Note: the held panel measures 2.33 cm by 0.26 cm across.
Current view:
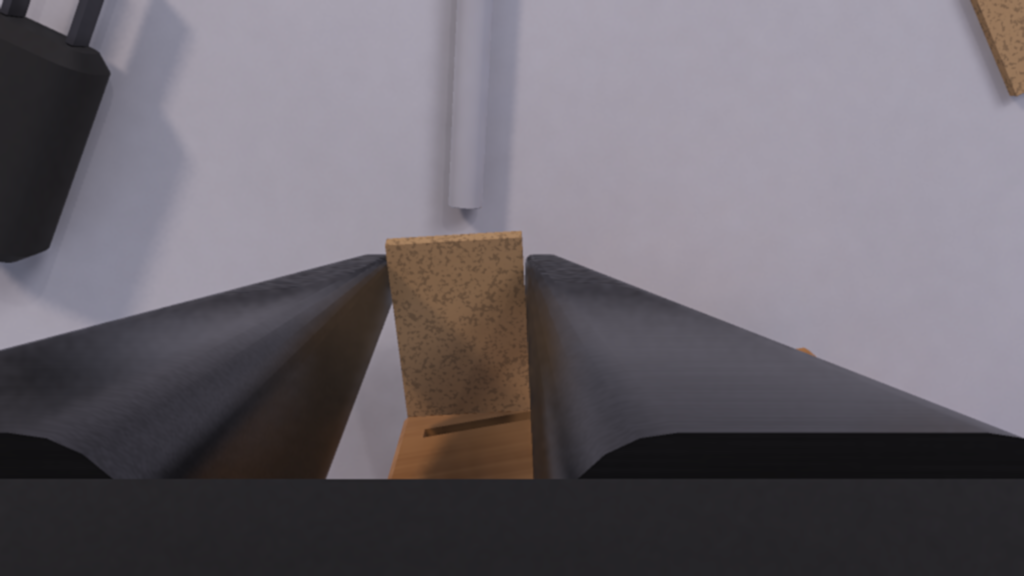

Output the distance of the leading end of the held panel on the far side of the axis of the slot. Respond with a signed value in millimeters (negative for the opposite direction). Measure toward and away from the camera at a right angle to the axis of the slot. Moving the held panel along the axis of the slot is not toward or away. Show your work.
Tip at [469, 410], slot at [486, 422]
Gap along the axis ≈ 3.8 mm
Pushed straight in, it lands at [473, 428]
Its miss has a component of 2.9 px to the near side
Scale that way ≈ 2.03 px/mm
Offset = 2.9 / 2.03 = 1.4 mm
So: -1.4
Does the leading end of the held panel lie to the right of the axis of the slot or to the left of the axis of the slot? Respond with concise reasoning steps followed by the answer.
Tip at [469, 410], slot at [486, 422]
Gap along the axis ≈ 3.8 mm
Pushed straight in, it lands at [473, 428]
Its miss has a component of 14.4 px left
Scale that way ≈ 5.24 px/mm
Offset = 14.4 / 5.24 = 2.7 mm
So: Left
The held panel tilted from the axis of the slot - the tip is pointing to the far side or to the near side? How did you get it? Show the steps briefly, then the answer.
If it were straight, the held panel would be seen about 68° from end-on
It's seen about 55° from end-on
Its rear end leans 68 - 55 = 13° to the near side, so its tip points to the far side
So: Far side
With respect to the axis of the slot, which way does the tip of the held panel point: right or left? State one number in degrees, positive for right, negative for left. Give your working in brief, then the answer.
Tip at [469, 410]
30 mm back along its center line: [456, 267]
If it were straight, that would be at [437, 257]
The difference has a component of 16.3 px right
At about 5.66 px/mm, that's 16.3 / 5.66 = 2.9 mm
Its rear end leans asin(2.9 / 30) = 6° that way, so its tip points left
So: -6
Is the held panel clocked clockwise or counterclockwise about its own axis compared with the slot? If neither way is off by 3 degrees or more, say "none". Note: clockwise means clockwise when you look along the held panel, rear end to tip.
none
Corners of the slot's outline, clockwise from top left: [424, 429], [549, 407], [550, 415], [422, 437]
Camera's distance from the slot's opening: 16.8 cm
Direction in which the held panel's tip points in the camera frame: [0.05, 0.89, 0.46]
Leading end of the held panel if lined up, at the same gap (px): [483, 404]
